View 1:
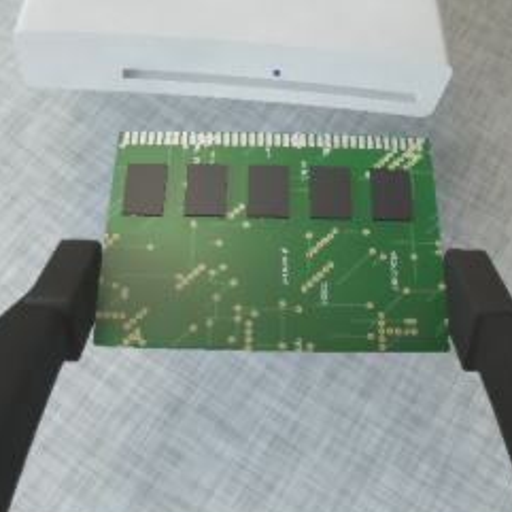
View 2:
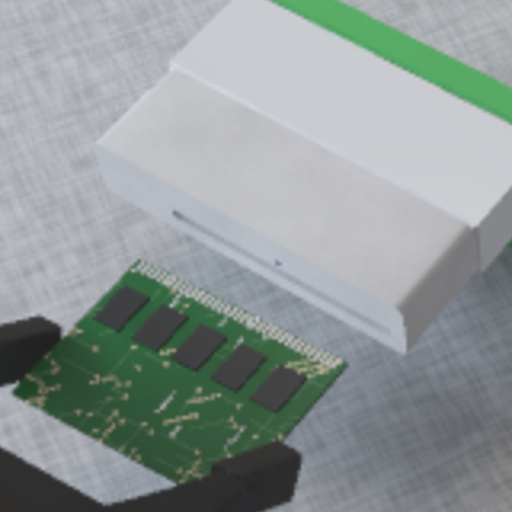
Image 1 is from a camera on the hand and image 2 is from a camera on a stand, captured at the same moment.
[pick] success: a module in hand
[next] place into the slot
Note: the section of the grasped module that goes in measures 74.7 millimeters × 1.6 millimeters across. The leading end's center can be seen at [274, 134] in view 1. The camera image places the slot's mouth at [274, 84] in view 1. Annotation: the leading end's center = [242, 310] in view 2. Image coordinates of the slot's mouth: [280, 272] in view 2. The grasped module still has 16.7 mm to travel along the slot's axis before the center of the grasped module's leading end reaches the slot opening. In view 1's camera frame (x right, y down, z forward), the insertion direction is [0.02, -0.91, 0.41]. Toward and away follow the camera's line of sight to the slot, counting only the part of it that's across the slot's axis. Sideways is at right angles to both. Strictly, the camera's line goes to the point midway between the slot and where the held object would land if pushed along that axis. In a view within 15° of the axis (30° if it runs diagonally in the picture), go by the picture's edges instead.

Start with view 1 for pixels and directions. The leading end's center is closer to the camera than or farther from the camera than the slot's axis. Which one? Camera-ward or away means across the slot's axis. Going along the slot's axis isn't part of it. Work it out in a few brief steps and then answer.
View 1: leading end at [274, 134], slot at [274, 84]
View 2: leading end at [242, 310], slot at [280, 272]
Let g be the gap along the axis, d the offset away from view 1's camera, and s the offset to the right in view 1
s ≈ 0.3 mm
In view 1 it looks 12.0 mm out along the axis: 0.77 g + 0.63 d = 12.0
In view 2 it looks -0.7 mm across the axis (right is positive): 0.58 d + 0.81 s = -0.7
Solving: g = 16.9 mm, d = -1.6 mm
Final answer: Closer
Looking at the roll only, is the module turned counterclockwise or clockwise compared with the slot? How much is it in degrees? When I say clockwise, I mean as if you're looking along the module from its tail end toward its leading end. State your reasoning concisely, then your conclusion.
Across its leading end, its midline runs from [126, 132] to [421, 139]
Matched to the slot, that would run from [124, 123] to [418, 147]
So it's rolled about 6° counterclockwise
Final answer: 6° counterclockwise
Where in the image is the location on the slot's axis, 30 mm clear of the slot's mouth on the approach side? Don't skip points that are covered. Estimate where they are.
[272, 184]
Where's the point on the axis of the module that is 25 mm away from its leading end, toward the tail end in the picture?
[273, 226]
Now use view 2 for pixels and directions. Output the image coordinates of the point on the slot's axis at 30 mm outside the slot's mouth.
[212, 346]
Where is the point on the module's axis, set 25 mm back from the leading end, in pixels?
[184, 373]
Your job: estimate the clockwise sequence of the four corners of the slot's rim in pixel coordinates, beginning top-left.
[172, 209], [390, 330], [391, 337], [174, 217]
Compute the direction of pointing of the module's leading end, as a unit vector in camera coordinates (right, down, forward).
[0.52, -0.67, 0.52]
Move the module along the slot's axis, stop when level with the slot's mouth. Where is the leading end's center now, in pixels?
[279, 269]
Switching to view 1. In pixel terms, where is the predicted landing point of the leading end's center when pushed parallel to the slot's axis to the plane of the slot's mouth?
[275, 80]
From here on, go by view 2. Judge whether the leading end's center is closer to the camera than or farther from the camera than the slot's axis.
Closer
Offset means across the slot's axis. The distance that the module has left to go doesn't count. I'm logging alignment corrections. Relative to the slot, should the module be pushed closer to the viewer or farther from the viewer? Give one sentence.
It should be pushed farther from the viewer.
